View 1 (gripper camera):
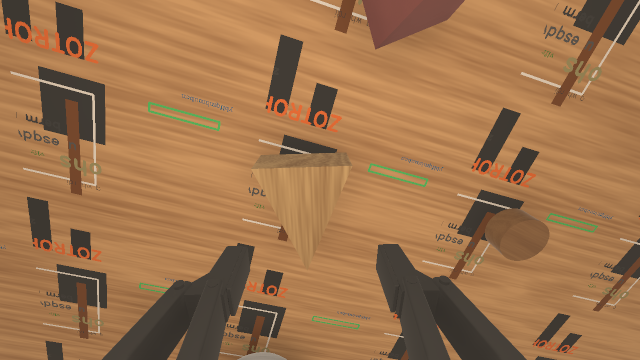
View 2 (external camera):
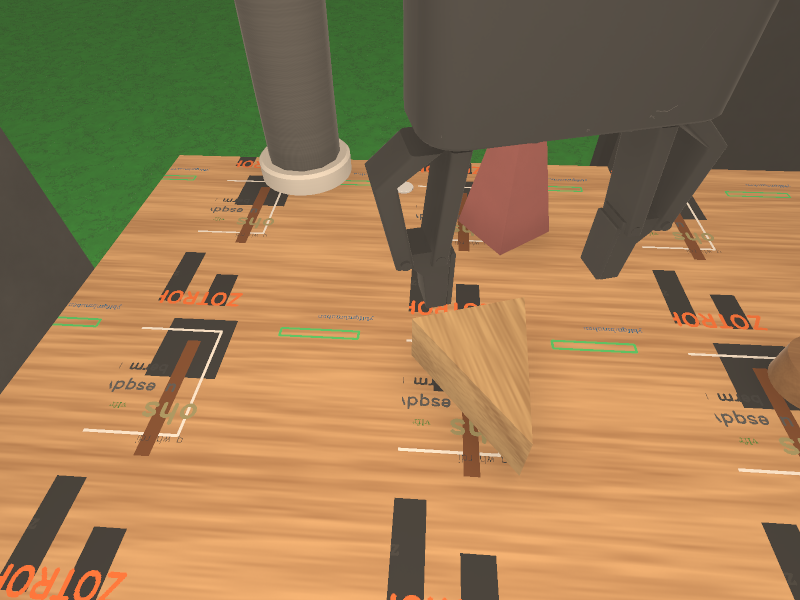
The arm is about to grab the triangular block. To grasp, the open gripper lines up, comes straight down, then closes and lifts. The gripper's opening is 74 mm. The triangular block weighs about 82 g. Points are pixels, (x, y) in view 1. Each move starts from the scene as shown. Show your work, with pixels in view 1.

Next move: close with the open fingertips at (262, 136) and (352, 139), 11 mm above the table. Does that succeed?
Way in: clear.
Between the pads: nothing. They close 5 mm to the side of it.
Answer: No.

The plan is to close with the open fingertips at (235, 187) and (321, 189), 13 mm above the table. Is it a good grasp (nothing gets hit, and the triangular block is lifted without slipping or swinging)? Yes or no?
Way in: a finger hits the triangular block at (322, 211).
Answer: No

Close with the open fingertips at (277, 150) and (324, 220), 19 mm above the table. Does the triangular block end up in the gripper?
Way in: a finger hits the triangular block at (316, 236).
Answer: No.
